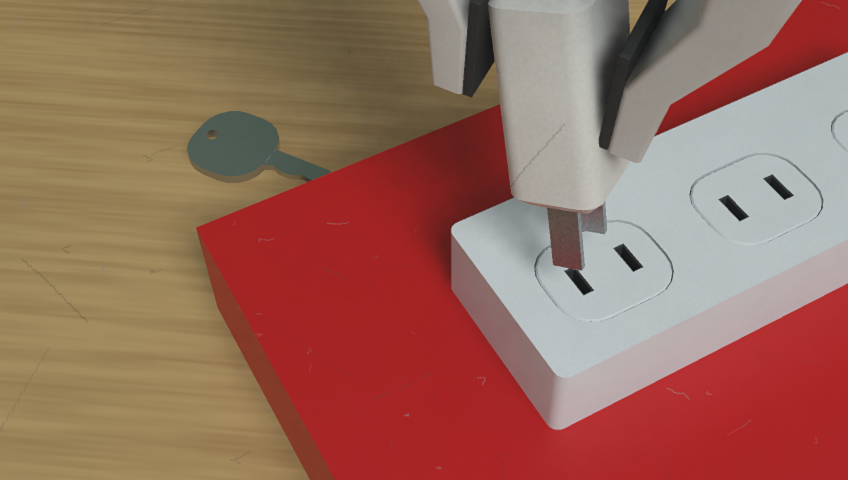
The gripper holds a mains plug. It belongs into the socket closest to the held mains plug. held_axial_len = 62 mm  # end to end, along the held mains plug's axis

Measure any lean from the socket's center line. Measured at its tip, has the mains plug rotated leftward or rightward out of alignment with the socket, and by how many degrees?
Rightward, 10°

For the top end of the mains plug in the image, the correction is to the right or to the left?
right

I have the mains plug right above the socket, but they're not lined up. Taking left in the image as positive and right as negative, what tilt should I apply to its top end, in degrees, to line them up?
-10°

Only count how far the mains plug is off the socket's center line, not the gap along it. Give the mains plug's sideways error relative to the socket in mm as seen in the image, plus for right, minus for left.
-5.4 mm

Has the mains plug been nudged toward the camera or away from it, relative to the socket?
Toward it

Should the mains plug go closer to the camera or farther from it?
Farther

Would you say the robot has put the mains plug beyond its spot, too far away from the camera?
No

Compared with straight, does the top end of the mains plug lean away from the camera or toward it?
away

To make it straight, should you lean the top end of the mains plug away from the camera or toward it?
toward

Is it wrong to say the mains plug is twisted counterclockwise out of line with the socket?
No

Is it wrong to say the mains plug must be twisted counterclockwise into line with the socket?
Yes
